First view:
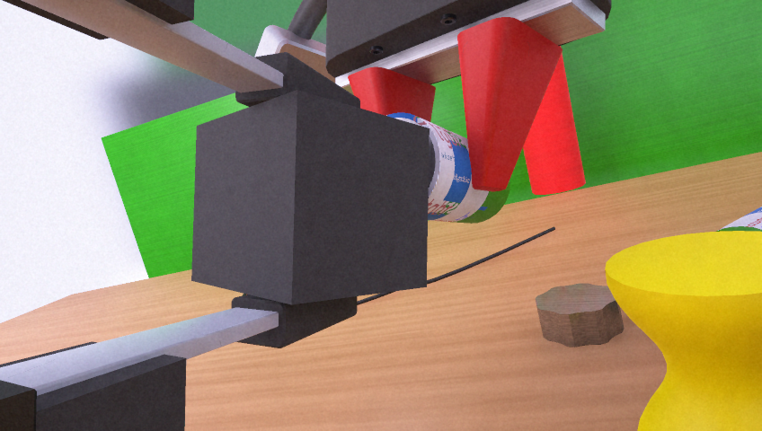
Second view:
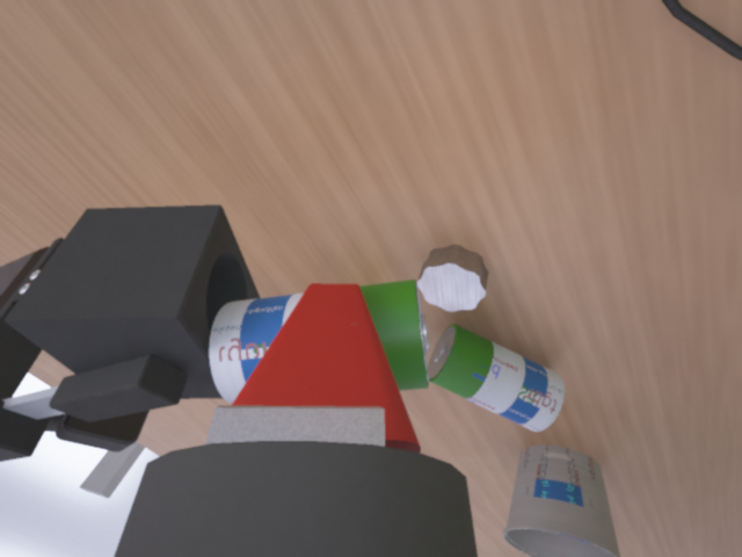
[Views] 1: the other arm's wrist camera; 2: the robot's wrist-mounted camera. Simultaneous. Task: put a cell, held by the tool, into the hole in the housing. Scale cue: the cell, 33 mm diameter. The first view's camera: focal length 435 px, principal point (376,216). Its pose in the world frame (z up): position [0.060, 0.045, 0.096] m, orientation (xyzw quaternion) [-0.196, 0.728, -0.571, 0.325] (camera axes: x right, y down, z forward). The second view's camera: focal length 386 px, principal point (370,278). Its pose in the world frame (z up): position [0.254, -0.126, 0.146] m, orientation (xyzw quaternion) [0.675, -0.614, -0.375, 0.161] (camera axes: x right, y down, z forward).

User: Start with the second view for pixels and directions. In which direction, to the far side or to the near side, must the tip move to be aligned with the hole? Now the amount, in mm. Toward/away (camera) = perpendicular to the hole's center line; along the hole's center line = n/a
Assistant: Far side, 0.4 mm
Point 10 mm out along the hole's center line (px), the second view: (259,303)
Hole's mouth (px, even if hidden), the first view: (366,207)
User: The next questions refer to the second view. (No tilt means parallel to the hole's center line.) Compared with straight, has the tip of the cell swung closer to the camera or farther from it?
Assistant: farther
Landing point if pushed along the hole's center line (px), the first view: (386,164)
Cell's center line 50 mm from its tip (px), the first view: (461,181)
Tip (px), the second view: (236,352)
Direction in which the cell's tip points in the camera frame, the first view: [-0.59, -0.04, -0.81]
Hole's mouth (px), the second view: (229,304)
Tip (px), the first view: (392,165)
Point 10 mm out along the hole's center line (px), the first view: (388,209)
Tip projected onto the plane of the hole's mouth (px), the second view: (228,352)
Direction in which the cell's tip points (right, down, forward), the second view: [-0.98, 0.12, 0.14]
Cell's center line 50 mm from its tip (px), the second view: (387,336)
